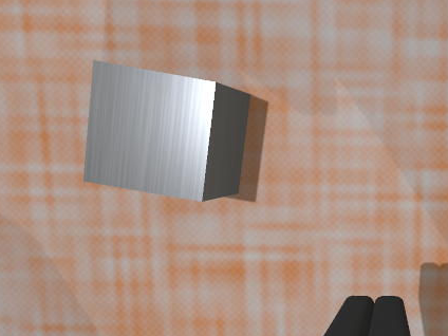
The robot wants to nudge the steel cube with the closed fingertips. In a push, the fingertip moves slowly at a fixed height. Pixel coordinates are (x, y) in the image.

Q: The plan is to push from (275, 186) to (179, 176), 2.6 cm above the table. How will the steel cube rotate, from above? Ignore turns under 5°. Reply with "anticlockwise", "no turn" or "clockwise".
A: clockwise

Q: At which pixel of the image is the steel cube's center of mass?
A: (173, 134)

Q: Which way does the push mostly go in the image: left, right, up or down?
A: left
